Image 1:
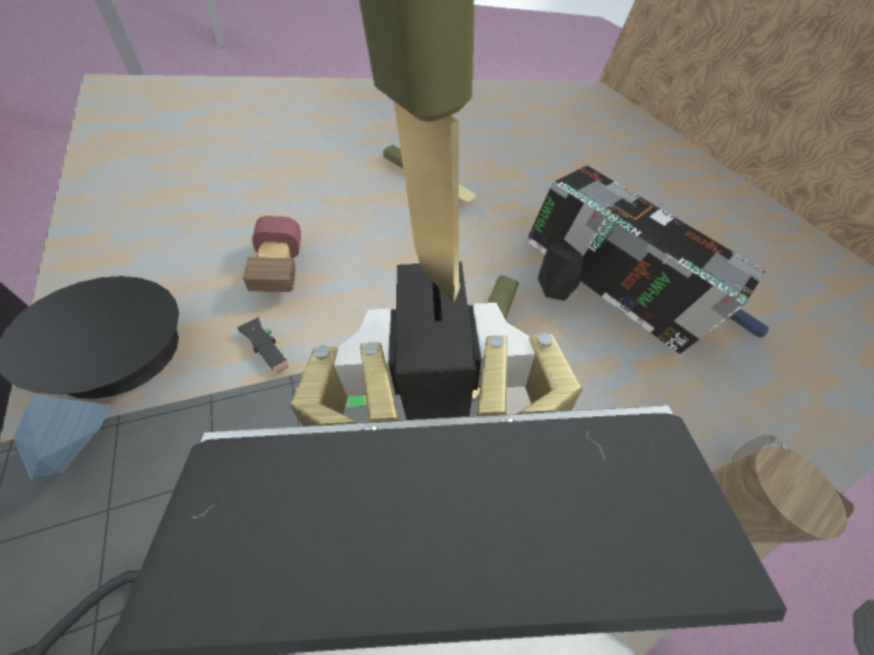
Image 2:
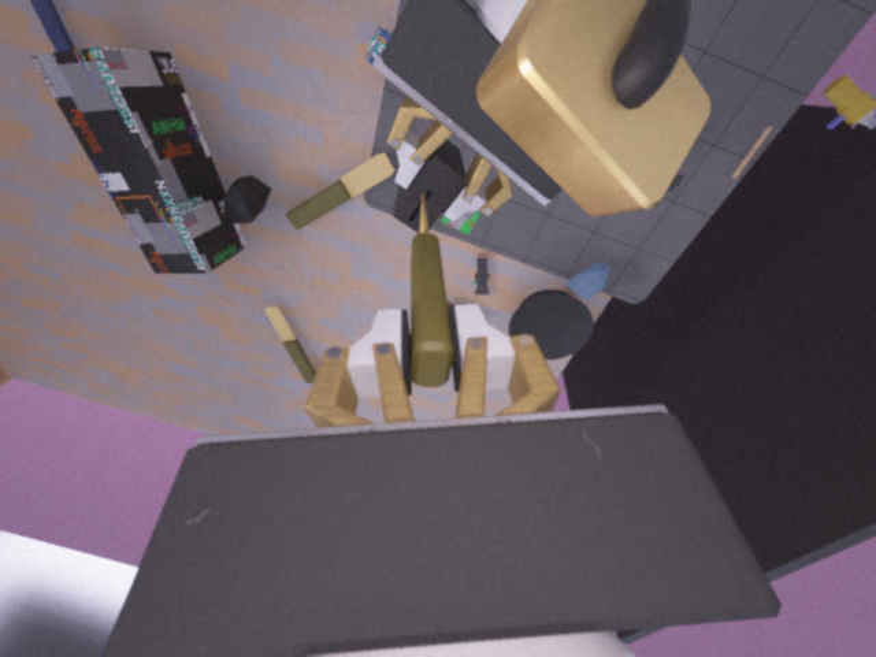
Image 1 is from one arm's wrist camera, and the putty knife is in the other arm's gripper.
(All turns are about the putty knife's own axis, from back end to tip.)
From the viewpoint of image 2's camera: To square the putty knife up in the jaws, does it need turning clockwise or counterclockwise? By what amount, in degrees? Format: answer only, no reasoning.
7° counterclockwise
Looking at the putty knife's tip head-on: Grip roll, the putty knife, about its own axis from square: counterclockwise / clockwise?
Counterclockwise
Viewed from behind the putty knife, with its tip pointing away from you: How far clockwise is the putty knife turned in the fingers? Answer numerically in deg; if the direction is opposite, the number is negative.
7
